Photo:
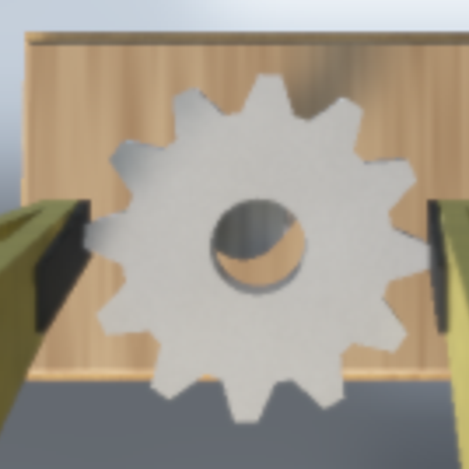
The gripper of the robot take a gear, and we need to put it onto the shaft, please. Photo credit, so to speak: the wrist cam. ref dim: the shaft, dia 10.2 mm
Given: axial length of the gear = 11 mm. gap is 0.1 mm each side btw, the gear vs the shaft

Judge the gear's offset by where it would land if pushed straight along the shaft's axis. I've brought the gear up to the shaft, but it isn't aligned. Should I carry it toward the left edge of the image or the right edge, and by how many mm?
The left edge, 2 mm
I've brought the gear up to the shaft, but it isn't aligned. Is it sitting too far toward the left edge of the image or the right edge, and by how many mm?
The right edge, 2 mm
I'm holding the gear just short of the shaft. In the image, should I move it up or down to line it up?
up
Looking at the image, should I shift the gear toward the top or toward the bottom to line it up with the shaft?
Shift it toward the top of the image.
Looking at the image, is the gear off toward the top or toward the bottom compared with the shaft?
It's off toward the bottom of the image.
